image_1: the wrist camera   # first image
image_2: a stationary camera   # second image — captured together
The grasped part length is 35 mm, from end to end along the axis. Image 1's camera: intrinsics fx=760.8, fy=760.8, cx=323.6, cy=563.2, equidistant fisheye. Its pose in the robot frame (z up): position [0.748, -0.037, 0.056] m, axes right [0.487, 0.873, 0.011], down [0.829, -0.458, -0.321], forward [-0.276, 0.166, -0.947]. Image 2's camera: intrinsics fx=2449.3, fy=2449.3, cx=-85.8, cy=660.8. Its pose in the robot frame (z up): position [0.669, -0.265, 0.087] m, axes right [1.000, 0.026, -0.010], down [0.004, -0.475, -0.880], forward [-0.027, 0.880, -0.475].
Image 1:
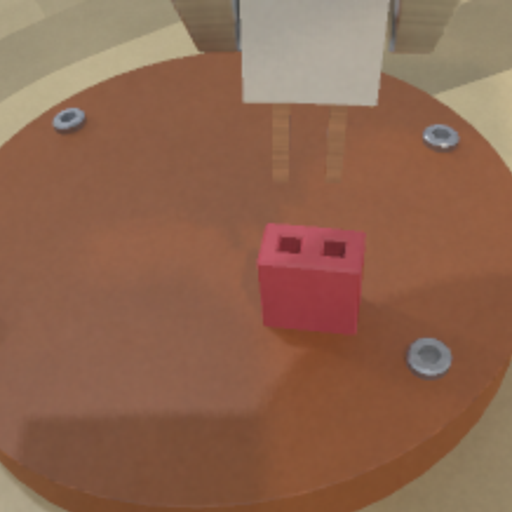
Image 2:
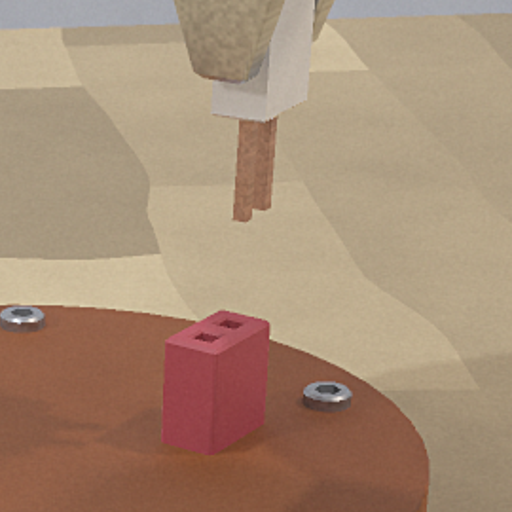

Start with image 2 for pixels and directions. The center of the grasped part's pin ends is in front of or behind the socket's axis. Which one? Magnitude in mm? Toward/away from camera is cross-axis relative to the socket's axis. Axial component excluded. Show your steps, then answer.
Image 2: lower end at (251, 214), socket at (218, 329)
Image 1: lower end at (307, 177), socket at (312, 245)
Let g be the gap along the axis, d the offset away from image 2's camera, and s the offset to the right in image 2
s ≈ 2.9 mm
In image 2 it looks 12.3 mm out along the axis: 0.94 g + 0.35 d = 12.3
In image 1 it looks -0.5 mm across the axis (right is positive): 0.92 d + 0.38 s = -0.5
Solving: g = 13.7 mm, d = -1.7 mm
Answer: 1.7 mm in front
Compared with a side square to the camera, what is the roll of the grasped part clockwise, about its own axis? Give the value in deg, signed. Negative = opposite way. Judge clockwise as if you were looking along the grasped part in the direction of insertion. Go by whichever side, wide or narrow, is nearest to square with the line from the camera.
23
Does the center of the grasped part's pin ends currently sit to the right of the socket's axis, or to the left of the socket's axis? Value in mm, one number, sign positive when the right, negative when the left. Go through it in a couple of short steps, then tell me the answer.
Lower end at (251, 214), socket at (218, 329)
Gap along the axis ≈ 13.8 mm
Pushed straight in, it lands at (244, 335)
Its miss has a component of 26.6 px to the right
Scale that way ≈ 9.13 px/mm
Offset = 26.6 / 9.13 = 2.9 mm
Answer: 2.9
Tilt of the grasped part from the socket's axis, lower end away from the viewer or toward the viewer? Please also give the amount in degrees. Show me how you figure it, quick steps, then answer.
Lower end at (251, 214)
10 mm back along its center line: (258, 121)
If it were straight, that would be at (257, 122)
The difference has a component of 0.7 px away from the viewer
At about 2.66 px/mm, that's 0.7 / 2.66 = 0.3 mm
Its tail end leans asin(0.3 / 10) = 2° that way, so its lower end points toward the viewer
Answer: 2 deg toward
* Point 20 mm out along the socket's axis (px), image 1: (312, 108)
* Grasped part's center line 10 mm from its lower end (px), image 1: (310, 97)
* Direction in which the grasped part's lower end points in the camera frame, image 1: [-0.04, 0.32, 0.95]
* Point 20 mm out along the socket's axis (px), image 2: (227, 152)
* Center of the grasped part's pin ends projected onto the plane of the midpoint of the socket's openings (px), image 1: (308, 266)
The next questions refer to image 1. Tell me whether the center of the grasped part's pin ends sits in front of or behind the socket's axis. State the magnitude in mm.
3.4 mm in front
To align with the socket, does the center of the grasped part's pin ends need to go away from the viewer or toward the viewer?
Away
